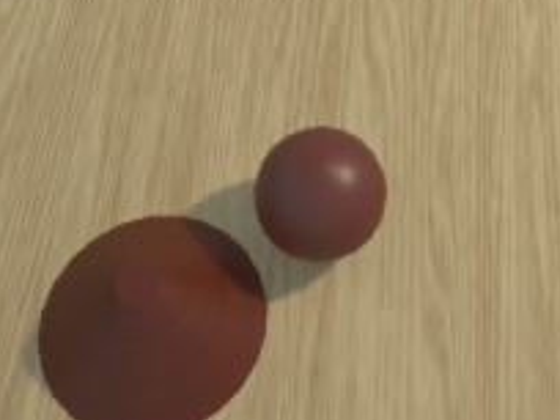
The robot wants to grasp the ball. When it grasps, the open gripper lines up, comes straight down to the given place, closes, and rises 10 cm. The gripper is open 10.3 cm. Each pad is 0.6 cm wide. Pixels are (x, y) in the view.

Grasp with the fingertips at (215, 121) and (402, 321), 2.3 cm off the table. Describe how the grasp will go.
It's held firmly, and lifts cleanly.
